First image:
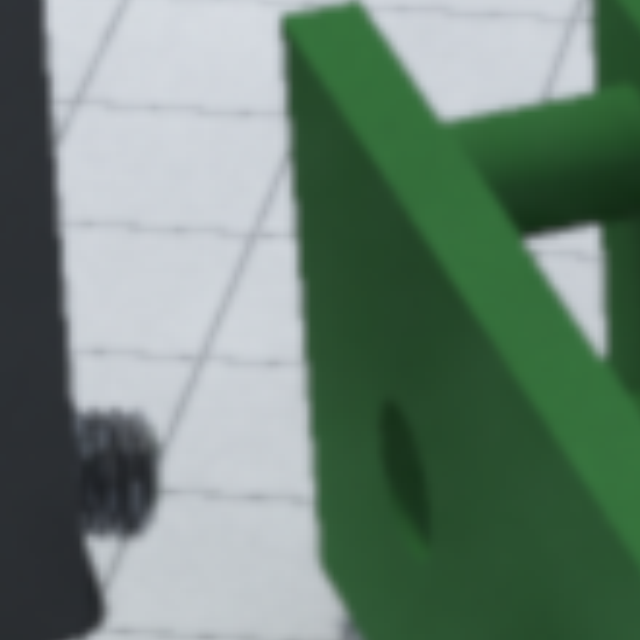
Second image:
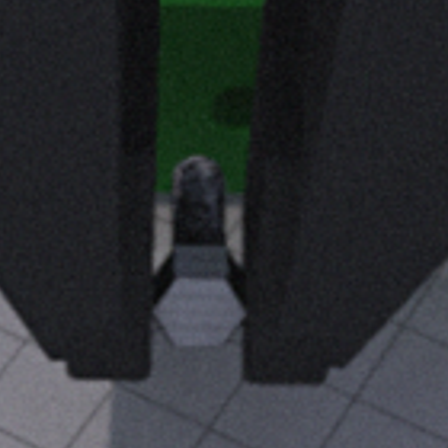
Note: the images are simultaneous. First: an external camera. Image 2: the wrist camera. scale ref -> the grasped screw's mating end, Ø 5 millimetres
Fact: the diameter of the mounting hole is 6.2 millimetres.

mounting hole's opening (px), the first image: (405, 479)
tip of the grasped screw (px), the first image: (140, 475)
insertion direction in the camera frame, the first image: [0.92, -0.22, 0.34]
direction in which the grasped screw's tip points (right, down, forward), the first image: [0.88, 0.01, 0.48]
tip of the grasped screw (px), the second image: (198, 178)
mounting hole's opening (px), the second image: (242, 109)
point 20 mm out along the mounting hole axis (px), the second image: (243, 269)
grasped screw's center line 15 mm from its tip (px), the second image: (199, 268)
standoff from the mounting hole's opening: 8.9 mm
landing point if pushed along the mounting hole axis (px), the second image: (199, 109)
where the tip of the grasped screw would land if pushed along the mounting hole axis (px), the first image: (371, 426)
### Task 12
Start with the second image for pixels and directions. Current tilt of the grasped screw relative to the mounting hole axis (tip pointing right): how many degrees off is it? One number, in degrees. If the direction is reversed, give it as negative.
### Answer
-0.9
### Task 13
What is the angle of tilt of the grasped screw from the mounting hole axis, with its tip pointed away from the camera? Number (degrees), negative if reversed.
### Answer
+15.6
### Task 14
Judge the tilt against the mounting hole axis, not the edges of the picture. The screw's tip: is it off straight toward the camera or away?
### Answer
Away, by 15.6°.
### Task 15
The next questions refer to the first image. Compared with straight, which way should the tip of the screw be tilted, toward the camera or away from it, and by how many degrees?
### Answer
Toward the camera, 9.0°
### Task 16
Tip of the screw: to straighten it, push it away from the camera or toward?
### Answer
Toward
